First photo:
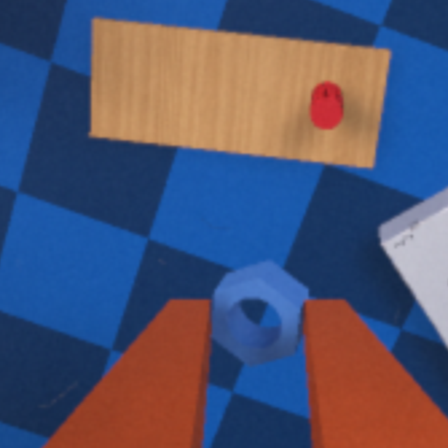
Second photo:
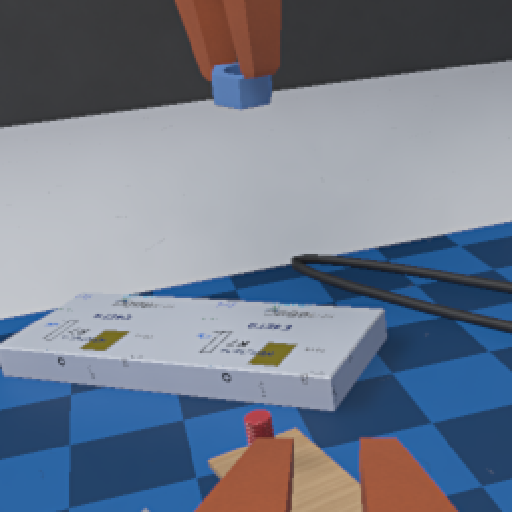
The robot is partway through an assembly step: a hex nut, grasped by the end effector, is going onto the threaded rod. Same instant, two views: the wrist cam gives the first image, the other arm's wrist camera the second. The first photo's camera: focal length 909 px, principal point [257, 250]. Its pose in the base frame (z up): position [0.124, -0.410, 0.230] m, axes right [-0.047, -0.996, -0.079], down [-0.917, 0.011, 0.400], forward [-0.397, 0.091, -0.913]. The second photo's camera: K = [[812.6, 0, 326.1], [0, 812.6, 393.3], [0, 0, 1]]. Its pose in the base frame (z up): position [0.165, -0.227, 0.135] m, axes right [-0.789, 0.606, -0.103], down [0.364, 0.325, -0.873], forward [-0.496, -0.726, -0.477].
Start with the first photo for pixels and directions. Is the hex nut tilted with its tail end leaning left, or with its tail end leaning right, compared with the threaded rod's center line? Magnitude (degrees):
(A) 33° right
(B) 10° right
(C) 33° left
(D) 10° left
D
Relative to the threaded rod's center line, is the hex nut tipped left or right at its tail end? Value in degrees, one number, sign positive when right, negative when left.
-10
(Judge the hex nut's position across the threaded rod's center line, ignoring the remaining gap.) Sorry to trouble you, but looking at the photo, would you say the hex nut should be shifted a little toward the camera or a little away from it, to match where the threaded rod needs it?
toward
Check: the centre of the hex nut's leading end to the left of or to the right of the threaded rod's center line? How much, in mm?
7.7 mm left
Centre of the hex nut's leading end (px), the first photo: [265, 302]
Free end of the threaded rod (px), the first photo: [326, 114]
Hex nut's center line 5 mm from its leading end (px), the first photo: [257, 317]
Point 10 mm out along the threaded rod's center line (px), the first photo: [325, 126]
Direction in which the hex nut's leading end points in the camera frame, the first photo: [0.25, -0.38, 0.89]
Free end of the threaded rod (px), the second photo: [257, 415]
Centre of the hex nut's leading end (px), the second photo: [243, 100]
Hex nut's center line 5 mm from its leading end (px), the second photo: [242, 78]
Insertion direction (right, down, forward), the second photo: [0.10, 0.87, 0.48]
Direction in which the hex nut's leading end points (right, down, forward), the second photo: [0.01, 0.80, 0.60]
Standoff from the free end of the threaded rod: 86.7 mm
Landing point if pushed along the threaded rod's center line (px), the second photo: [289, 418]
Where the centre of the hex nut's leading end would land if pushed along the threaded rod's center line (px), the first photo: [291, 138]
